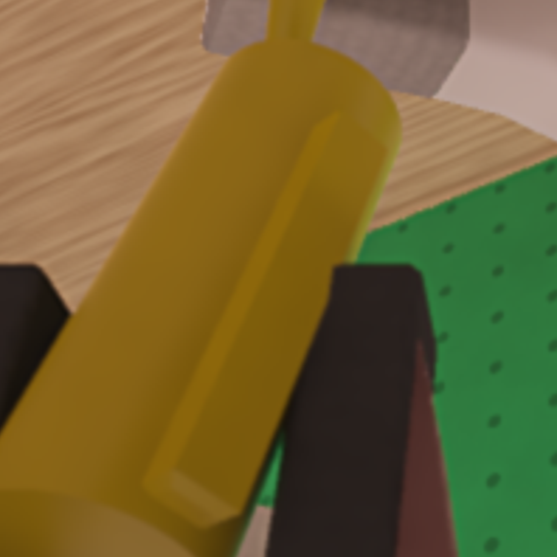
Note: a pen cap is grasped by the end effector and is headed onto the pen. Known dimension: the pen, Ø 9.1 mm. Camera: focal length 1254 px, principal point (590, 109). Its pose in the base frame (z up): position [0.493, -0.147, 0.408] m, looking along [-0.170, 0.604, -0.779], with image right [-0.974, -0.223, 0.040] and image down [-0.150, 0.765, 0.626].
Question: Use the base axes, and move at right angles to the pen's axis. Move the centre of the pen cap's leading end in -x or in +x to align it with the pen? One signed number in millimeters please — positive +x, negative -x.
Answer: 2.4

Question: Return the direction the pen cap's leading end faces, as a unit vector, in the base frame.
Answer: [-0.18, -0.07, -0.98]

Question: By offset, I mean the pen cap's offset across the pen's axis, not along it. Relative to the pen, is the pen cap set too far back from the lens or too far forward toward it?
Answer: Too far forward toward the lens, 0.8 mm.

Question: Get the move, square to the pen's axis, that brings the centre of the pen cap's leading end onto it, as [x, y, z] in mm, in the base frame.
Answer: [2.4, 0.6, -0.2]

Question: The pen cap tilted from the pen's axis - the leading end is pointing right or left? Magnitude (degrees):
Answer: right, 11 degrees

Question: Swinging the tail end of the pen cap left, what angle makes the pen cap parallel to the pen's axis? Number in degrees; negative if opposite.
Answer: -11

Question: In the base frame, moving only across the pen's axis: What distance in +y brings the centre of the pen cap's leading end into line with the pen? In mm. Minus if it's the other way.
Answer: 0.6

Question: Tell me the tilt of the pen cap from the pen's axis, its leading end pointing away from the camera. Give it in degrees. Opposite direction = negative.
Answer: 14

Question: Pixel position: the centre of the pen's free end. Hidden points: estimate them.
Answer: (281, 72)

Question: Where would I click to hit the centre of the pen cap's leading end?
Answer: (310, 112)

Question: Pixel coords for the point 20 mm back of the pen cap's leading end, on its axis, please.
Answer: (193, 349)

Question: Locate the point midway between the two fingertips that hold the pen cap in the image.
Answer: (199, 306)

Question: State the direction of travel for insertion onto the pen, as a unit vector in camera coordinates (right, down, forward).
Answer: [0.03, -0.84, 0.54]

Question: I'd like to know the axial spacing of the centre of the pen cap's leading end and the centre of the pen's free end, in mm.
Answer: 3.1 mm

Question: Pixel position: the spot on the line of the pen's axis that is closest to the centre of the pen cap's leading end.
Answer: (273, 111)

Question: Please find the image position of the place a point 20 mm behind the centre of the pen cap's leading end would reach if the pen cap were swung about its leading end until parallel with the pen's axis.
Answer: (256, 402)
